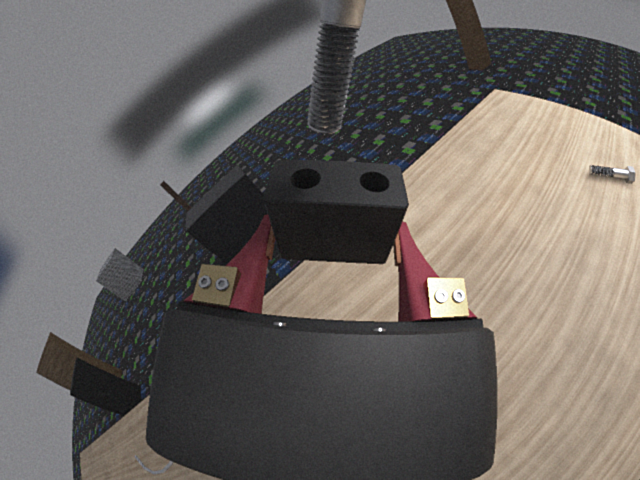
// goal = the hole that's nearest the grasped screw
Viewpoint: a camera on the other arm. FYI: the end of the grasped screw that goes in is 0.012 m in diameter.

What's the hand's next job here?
Swing the grasped screw's tail end 7.8 degrees to the left, pivoting on its tip. Move the grasped screw 0.8 cm to the left and 0.2 cm away from the viewer. Then guide it straight in.
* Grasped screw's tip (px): (324, 125)
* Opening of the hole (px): (305, 178)
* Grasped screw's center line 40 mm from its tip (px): (342, 11)
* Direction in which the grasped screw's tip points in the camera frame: [-0.11, 0.56, 0.82]
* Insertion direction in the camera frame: [0.02, 0.57, 0.82]
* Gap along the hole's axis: 2.6 cm
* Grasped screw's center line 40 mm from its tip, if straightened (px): (322, 10)
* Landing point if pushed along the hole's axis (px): (324, 180)
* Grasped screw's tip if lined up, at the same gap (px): (301, 124)
